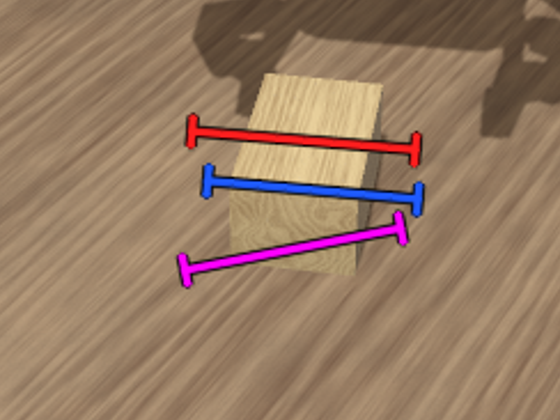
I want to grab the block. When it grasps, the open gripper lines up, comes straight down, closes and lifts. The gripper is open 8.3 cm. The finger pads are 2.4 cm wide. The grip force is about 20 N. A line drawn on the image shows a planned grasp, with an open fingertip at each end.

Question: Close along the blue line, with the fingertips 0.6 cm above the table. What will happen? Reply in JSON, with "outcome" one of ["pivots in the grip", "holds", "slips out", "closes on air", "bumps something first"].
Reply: {"outcome": "holds"}
